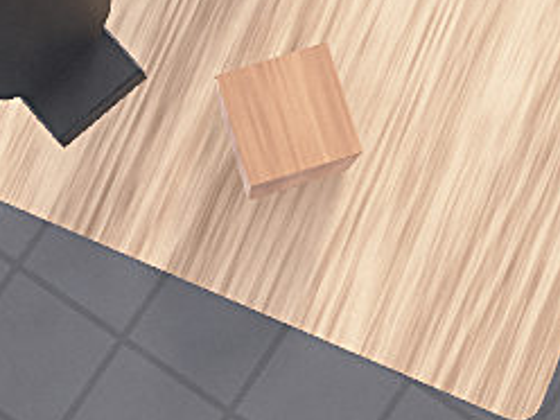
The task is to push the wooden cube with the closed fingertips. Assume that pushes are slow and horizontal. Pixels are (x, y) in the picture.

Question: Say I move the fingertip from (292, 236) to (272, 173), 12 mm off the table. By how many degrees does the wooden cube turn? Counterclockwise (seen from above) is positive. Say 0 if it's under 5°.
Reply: -22
